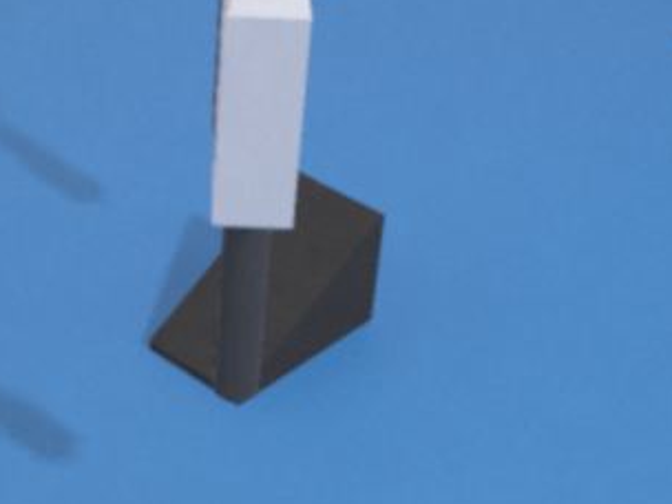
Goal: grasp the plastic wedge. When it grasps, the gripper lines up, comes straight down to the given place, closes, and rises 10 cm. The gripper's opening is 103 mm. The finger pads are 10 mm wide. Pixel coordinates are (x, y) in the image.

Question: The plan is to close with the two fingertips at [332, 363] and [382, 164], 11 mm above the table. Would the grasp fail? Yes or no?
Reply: Yes
